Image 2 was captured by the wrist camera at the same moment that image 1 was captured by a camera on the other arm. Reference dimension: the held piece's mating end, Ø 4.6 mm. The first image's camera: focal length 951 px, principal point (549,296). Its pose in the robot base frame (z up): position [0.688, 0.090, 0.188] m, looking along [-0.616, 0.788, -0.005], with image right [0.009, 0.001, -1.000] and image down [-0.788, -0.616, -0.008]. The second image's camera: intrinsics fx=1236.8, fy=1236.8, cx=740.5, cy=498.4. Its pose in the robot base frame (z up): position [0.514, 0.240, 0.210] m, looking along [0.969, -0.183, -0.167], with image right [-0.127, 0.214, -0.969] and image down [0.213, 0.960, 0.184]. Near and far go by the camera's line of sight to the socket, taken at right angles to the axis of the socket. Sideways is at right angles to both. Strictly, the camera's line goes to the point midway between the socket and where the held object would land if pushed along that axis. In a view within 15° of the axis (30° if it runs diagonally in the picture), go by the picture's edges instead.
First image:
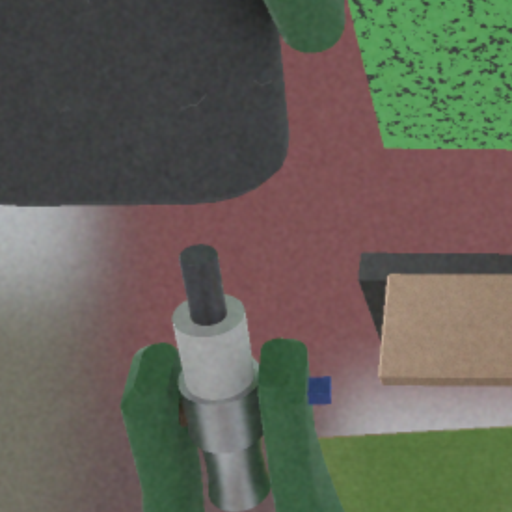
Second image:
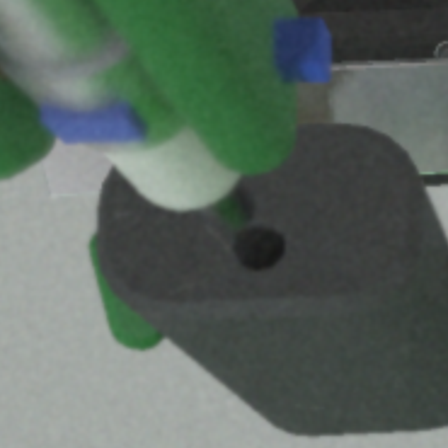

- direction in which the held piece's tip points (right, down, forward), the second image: [-0.06, 0.20, 0.98]
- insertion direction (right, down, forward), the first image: [0.08, -0.78, -0.61]
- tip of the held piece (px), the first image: (198,254)
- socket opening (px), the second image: (259,245)
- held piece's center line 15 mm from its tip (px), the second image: (159,123)
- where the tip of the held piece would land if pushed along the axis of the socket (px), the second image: (292,286)
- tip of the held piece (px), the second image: (229,208)
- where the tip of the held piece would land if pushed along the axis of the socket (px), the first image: (174,121)
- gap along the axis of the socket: 18.4 mm
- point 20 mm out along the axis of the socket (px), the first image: (166,287)
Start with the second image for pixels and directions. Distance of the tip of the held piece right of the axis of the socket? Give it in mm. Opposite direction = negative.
3.6
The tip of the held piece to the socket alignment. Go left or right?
left
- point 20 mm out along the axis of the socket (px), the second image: (184,153)
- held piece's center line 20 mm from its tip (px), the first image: (219,372)
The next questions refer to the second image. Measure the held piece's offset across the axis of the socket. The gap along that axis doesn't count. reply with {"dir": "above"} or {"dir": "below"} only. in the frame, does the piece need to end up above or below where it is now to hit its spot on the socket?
{"dir": "above"}
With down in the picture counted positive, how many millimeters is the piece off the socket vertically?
4.3 mm
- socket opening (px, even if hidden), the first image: (135,141)
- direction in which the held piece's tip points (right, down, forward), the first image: [0.08, -0.78, -0.61]
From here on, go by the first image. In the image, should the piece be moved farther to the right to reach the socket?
No
